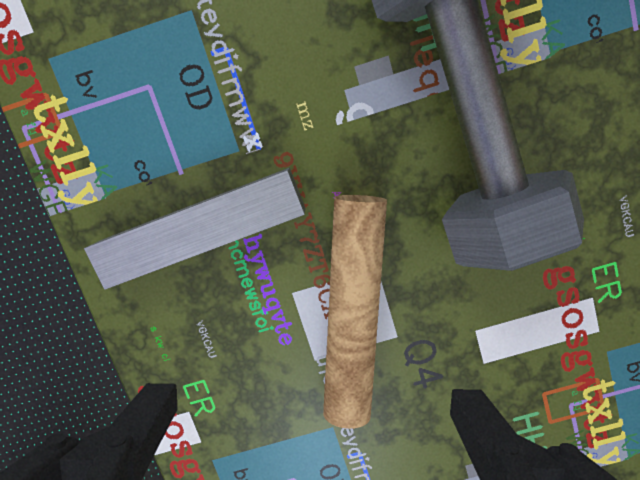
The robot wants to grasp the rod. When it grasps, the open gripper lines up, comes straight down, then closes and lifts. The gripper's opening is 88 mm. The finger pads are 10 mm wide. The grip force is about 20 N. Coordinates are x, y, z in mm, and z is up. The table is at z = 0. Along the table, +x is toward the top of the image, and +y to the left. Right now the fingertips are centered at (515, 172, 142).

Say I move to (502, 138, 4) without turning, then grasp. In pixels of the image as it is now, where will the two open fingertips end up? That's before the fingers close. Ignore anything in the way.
(300, 293) and (445, 296)

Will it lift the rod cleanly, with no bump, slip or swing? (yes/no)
yes

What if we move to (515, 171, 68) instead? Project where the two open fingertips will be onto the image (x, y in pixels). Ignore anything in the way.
(225, 312) and (411, 316)

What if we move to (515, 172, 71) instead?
(221, 315) and (410, 319)
